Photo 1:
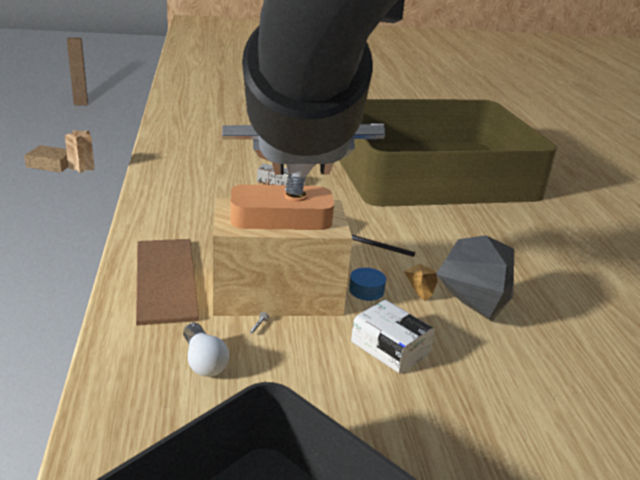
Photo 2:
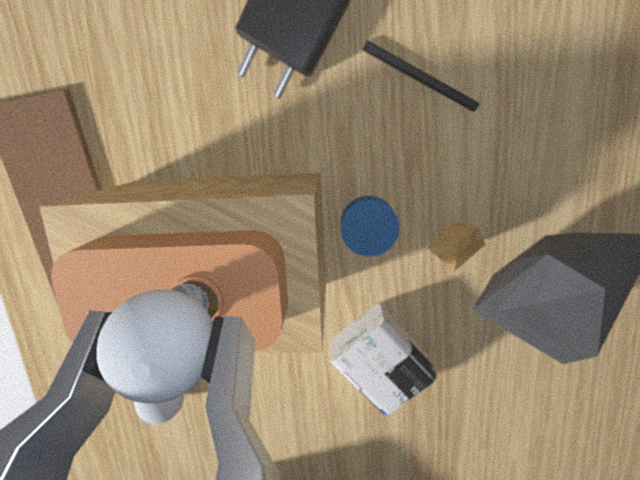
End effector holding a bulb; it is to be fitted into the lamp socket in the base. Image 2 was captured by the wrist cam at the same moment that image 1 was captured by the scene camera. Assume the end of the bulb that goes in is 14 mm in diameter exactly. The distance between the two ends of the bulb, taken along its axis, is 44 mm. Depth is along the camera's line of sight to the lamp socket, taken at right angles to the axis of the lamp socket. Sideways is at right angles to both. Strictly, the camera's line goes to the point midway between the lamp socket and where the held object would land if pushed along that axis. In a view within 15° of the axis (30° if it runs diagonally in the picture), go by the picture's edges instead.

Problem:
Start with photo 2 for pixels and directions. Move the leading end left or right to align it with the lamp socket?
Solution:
right
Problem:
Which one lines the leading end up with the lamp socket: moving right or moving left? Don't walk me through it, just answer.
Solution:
right
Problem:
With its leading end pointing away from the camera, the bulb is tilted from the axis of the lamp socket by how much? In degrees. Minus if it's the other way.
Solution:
+10
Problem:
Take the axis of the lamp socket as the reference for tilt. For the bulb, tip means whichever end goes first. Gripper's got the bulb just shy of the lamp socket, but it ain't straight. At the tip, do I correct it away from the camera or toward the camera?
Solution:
Toward
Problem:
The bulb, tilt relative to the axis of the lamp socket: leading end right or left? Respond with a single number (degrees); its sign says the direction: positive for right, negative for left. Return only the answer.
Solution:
-2
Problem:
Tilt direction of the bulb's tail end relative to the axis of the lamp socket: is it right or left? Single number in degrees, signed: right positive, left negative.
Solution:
+2
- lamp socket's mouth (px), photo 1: (296, 193)
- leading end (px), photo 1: (293, 191)
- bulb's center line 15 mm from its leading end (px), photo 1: (297, 172)
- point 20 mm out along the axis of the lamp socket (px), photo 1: (297, 168)
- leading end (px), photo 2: (187, 303)
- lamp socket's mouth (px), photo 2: (195, 302)
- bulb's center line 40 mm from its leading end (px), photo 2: (146, 363)
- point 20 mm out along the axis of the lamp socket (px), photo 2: (170, 333)
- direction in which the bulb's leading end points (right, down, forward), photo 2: [-0.11, -0.17, 0.98]
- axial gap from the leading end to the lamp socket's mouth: 1.3 mm
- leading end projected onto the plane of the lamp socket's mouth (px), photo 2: (189, 301)
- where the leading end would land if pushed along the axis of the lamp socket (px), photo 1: (293, 193)
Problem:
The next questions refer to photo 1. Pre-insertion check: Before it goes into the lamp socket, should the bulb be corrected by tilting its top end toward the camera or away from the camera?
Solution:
Its top end should be tilted 7° toward the camera.
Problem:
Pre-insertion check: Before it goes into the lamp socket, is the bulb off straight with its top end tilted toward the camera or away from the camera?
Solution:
Its top end is tilted 7° away from the camera.
